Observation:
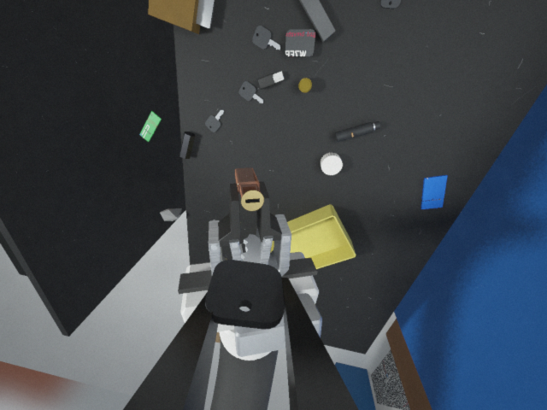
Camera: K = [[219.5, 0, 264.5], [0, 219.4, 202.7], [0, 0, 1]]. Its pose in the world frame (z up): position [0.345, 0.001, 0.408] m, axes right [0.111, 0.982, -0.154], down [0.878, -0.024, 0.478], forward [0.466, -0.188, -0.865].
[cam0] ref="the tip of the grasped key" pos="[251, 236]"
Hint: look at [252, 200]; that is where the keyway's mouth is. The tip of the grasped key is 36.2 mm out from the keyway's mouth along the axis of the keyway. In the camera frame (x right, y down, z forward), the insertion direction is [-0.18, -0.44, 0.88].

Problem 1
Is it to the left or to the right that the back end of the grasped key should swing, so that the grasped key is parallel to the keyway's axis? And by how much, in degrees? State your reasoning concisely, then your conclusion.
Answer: Tip at [251, 236]
30 mm back along its center line: [246, 285]
If it were straight, that would be at [262, 285]
The difference has a component of 15.1 px to the left
At about 2.92 px/mm, that's 15.1 / 2.92 = 5.2 mm
Its back end leans asin(5.2 / 30) = 10° that way, so its tip points to the right
Final answer: right, 10°

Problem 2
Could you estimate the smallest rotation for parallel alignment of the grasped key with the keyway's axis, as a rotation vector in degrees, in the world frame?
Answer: [-10, 2, -1]

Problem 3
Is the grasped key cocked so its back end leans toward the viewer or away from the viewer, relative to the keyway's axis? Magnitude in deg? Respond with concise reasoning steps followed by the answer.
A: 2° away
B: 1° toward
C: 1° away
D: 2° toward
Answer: If it were straight, the grasped key would be seen about 36° from end-on
It's seen about 34° from end-on
Its back end leans 36 - 34 = 2° toward the viewer, so its tip points away from the viewer
Final answer: D

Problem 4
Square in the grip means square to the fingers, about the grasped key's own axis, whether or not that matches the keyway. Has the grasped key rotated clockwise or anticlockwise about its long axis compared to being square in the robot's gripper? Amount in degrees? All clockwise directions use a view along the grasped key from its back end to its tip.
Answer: clockwise, 10°

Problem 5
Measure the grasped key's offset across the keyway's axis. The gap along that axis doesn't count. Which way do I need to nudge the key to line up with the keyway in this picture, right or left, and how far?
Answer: Right, 5.2 mm

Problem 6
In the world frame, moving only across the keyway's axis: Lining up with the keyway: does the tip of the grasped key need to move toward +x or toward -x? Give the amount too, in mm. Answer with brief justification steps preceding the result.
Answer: Move to the right ≈ 5.2 mm, along [-0.08, 0.94, -0.33]
Move away from the viewer ≈ 0.5 mm, along [1.00, 0.08, -0.03]
x: 5.2 × -0.08 + 0.5 × 1.0 = 0.1 mm
Final answer: +x, 0.1 mm

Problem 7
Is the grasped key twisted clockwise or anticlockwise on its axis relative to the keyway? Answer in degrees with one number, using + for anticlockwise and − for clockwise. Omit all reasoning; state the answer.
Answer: -10

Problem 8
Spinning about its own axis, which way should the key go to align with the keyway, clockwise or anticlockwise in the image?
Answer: It should go anticlockwise.

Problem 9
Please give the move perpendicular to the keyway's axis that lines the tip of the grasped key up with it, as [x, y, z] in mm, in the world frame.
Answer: [0.1, 4.9, -1.7]
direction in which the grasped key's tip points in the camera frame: [0.00, -0.43, 0.90]
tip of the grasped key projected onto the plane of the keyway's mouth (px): [244, 202]
